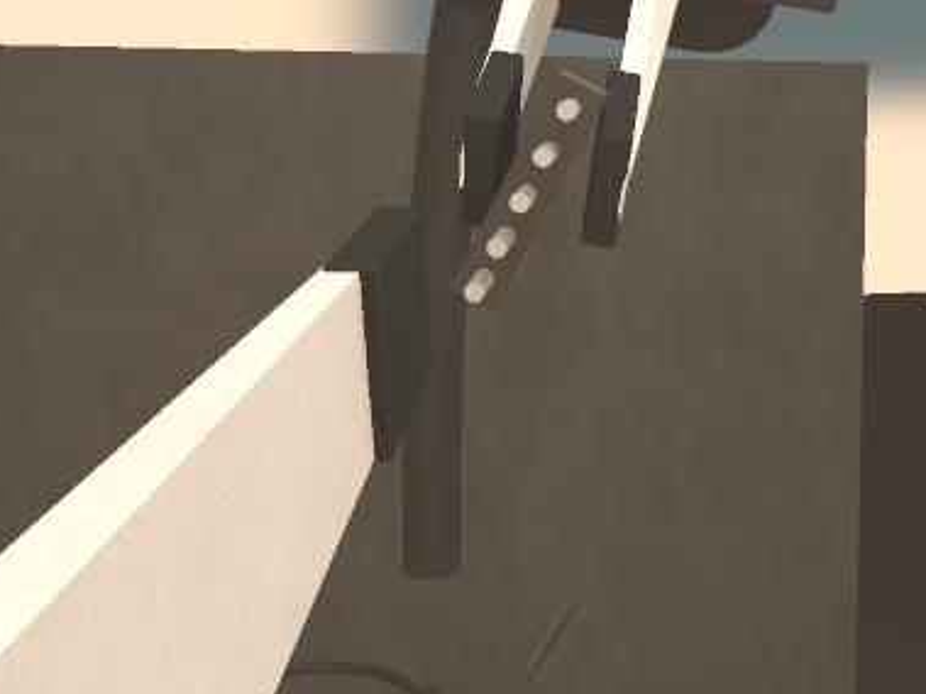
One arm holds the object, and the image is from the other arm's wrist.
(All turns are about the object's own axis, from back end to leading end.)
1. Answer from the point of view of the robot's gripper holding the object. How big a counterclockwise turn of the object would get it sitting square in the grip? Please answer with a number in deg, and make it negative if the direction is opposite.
-18.0
